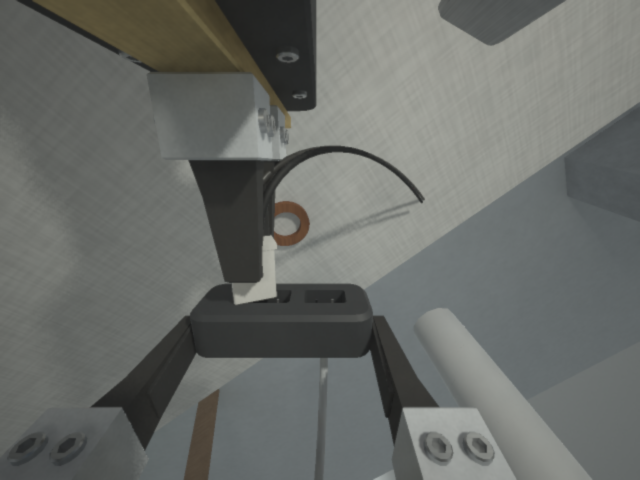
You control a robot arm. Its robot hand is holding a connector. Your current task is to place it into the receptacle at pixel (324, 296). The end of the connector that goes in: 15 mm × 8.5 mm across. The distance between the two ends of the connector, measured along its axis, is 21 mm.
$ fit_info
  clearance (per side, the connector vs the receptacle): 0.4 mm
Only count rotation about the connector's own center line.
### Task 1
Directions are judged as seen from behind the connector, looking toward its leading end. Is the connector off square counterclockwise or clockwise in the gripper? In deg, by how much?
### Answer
counterclockwise, 22°
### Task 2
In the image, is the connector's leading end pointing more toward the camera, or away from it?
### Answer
away
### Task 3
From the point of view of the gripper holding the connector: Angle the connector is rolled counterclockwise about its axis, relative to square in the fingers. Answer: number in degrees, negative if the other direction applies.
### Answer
22
